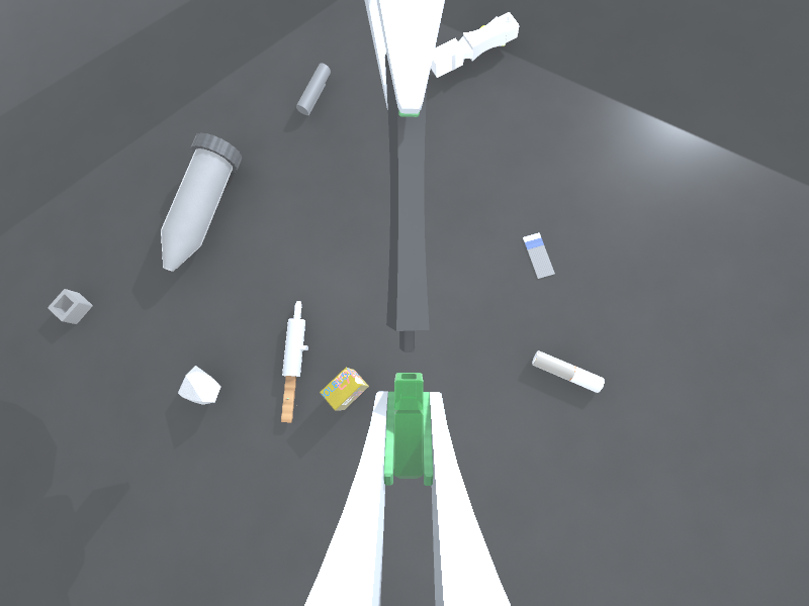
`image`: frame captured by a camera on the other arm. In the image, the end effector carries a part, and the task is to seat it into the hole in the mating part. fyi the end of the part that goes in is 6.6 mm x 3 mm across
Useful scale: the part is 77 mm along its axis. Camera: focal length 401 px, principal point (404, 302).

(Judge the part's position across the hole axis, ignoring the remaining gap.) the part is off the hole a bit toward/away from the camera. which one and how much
away, 5 mm
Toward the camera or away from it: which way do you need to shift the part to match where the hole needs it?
Toward
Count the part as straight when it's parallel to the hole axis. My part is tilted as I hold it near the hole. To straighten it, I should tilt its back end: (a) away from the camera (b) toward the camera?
a
